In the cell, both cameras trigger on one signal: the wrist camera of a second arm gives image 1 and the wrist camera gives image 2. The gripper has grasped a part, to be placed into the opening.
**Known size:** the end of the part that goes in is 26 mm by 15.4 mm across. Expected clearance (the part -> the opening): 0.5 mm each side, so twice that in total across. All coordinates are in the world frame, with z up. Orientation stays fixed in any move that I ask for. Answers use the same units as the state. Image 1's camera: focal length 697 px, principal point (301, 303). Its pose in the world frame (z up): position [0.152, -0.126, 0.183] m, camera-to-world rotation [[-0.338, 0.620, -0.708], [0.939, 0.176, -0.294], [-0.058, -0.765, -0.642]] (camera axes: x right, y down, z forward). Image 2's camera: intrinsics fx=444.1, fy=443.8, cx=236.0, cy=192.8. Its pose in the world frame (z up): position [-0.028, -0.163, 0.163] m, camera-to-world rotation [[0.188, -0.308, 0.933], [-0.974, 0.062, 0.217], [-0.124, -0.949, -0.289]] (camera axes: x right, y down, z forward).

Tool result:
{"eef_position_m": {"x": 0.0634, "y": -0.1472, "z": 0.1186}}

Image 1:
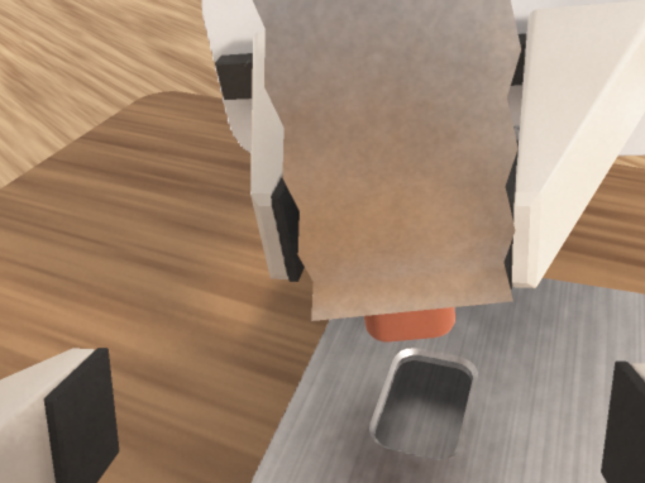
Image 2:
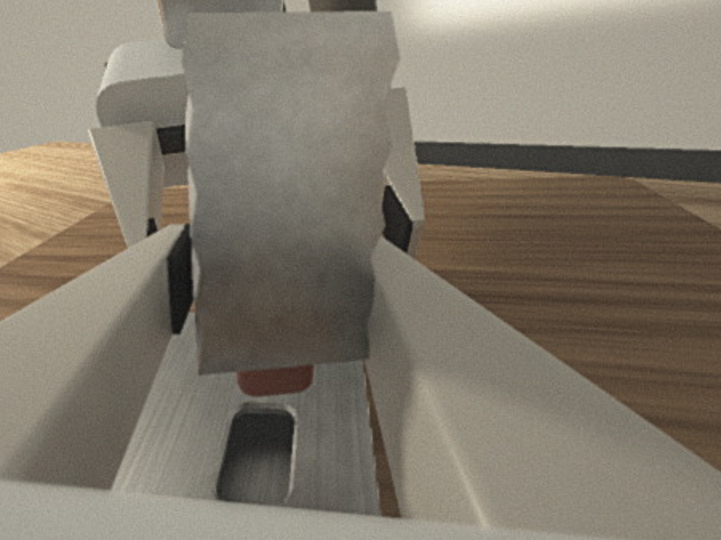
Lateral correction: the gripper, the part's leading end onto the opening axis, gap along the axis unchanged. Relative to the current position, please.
{"x": 0.0000, "y": 0.0051, "z": 0.0000}
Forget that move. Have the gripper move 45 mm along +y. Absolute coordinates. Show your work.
Now at {"x": 0.0634, "y": -0.1472, "z": 0.1186}
Move by {"x": 0.0000, "y": 0.0450, "z": 0.0000}
x: 0.0634 + 0.0000 = 0.0634
y: -0.1472 + 0.0450 = -0.1022
z: 0.1186 + 0.0000 = 0.1186
Answer: {"x": 0.0634, "y": -0.1022, "z": 0.1186}
